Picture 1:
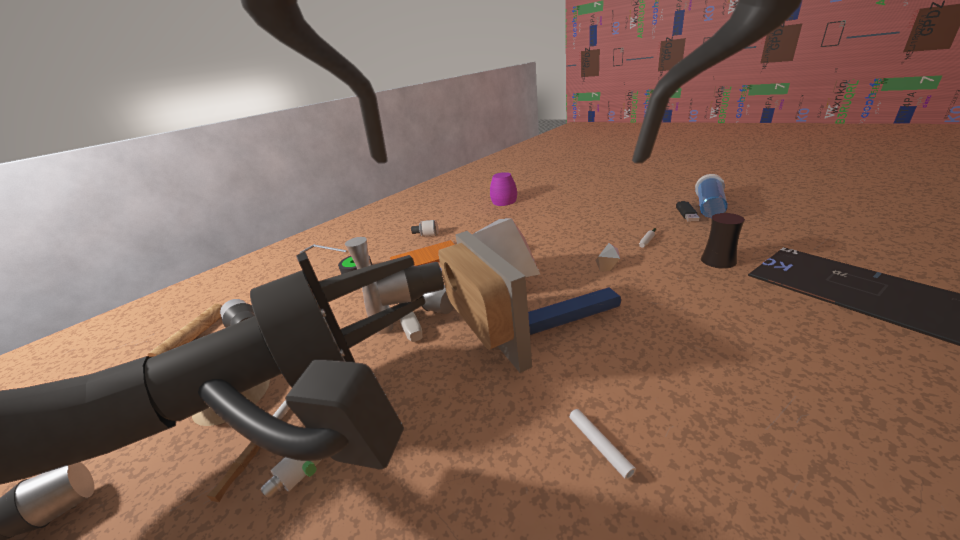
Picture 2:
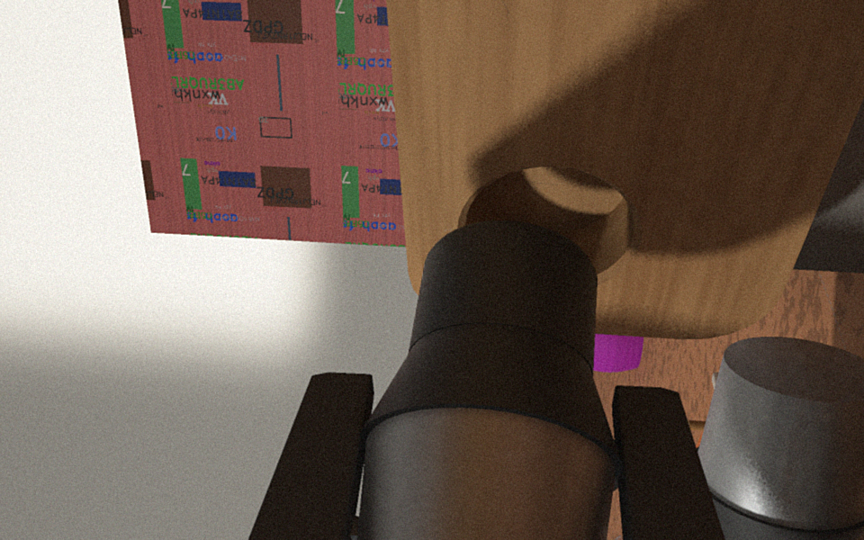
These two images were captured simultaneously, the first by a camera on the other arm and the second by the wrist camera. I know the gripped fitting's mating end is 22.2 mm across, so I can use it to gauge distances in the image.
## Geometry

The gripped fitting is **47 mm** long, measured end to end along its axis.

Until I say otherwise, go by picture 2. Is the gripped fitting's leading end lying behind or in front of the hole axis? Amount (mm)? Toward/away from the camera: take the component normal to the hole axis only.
in front, 1 mm

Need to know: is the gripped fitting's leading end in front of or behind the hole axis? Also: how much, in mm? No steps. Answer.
in front, 1 mm

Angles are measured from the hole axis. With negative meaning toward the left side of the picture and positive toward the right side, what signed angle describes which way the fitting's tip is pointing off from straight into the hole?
+3°

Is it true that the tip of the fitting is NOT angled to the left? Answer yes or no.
yes

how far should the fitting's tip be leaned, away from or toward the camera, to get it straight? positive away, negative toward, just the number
+7°

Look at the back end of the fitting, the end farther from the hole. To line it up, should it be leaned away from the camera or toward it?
Toward it

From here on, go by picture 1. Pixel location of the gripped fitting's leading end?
(440, 275)

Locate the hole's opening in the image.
(450, 277)

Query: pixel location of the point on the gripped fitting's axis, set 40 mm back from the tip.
(388, 288)

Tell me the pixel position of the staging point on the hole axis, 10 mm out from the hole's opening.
(438, 281)

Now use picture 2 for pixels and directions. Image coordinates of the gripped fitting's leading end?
(510, 271)

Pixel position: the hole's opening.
(548, 235)

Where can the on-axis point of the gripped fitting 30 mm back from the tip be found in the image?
(485, 495)

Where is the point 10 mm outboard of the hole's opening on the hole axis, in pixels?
(546, 291)

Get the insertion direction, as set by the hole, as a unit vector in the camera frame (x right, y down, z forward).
[0.11, -0.74, 0.66]

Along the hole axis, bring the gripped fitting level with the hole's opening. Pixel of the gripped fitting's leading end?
(513, 229)

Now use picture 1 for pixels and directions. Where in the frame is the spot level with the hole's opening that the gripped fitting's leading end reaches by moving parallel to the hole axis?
(449, 272)

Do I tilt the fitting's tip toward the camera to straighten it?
No.

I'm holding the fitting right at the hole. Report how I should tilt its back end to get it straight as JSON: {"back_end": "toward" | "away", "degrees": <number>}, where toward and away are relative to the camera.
{"back_end": "toward", "degrees": 5}
